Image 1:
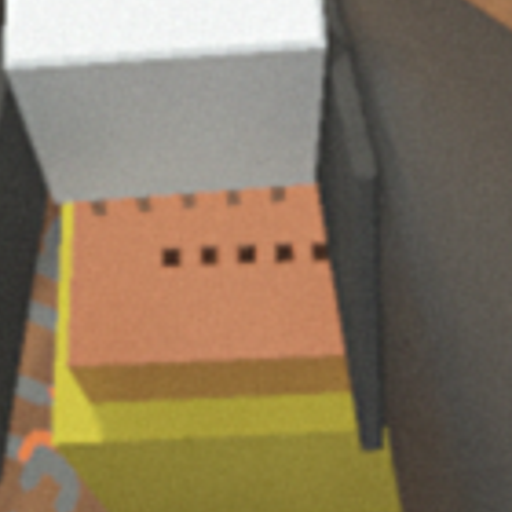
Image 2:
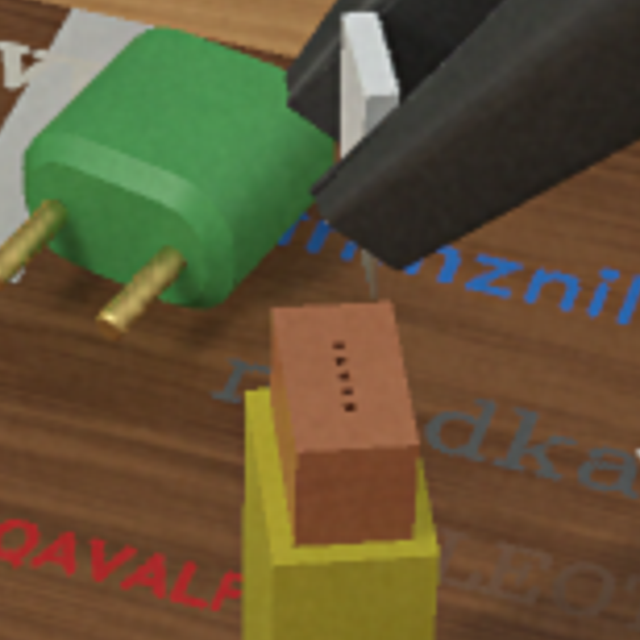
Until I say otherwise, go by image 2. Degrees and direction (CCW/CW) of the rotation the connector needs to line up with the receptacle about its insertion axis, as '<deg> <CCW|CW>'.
3 CW

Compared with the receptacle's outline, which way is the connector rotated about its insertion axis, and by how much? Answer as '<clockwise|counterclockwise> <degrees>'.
counterclockwise 3

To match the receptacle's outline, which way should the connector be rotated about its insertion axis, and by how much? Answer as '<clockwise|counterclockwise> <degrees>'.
clockwise 3

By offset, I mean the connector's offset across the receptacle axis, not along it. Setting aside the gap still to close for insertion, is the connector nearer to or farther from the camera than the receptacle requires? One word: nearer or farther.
nearer

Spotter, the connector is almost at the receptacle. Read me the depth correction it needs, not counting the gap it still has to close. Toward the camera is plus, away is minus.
-2.7 mm

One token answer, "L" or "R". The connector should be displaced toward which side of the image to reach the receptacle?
L
